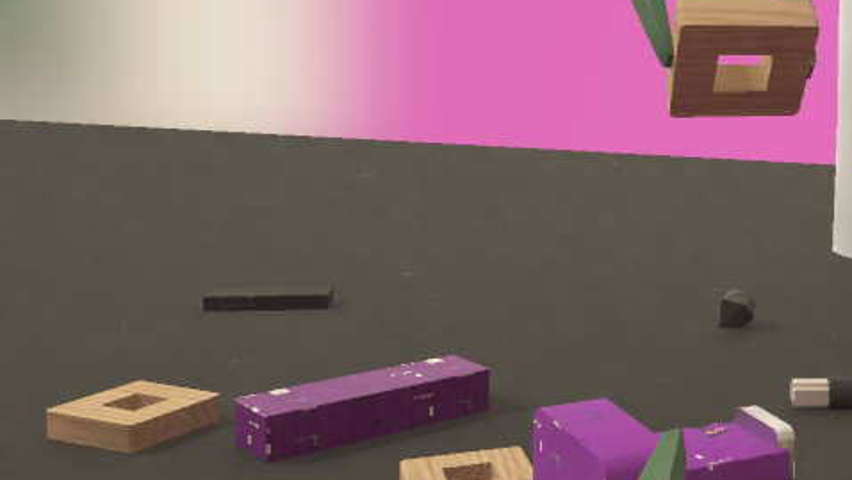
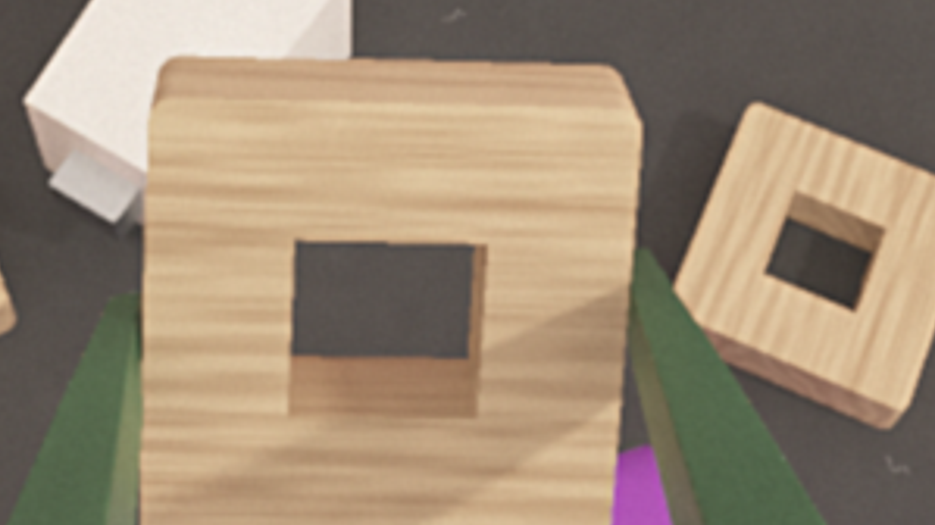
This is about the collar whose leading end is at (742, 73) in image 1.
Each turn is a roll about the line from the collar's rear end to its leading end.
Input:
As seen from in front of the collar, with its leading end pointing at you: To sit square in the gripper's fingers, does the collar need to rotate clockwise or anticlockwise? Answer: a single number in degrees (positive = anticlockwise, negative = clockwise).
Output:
-7
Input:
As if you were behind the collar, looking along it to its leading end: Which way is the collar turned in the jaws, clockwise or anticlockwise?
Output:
clockwise
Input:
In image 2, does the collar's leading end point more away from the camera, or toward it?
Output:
away
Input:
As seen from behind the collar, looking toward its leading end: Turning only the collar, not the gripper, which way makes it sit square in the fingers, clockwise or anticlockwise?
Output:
anticlockwise
